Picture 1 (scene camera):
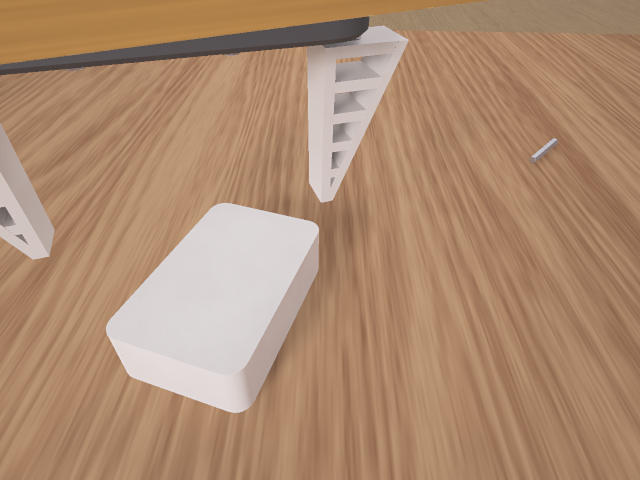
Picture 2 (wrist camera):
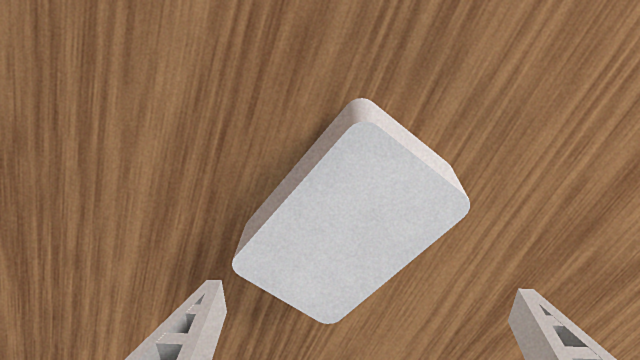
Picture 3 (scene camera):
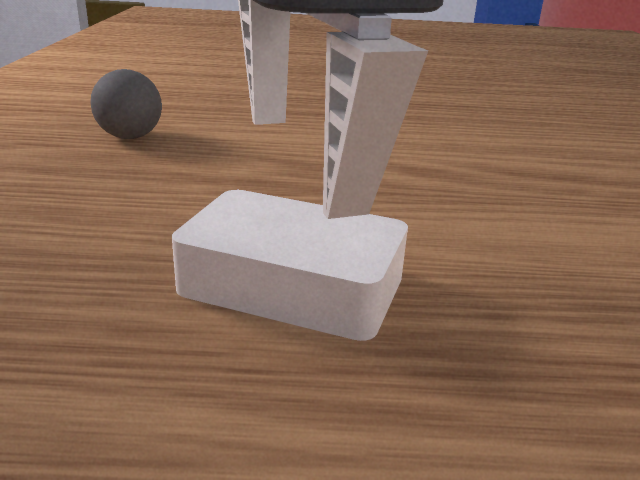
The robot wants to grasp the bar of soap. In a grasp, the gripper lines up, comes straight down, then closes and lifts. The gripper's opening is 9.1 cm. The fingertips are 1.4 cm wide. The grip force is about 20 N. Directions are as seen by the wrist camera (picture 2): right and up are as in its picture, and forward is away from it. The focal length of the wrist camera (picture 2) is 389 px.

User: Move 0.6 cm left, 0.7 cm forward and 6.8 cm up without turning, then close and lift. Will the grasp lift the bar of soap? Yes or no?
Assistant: No

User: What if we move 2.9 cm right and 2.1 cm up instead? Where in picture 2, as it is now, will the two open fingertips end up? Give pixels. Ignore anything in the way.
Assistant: (315, 232) and (606, 239)

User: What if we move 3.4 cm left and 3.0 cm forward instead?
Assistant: (156, 274) and (386, 280)

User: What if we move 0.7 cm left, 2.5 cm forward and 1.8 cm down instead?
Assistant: (222, 324) and (462, 332)

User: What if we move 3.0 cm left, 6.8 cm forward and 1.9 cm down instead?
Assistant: (198, 293) and (382, 299)
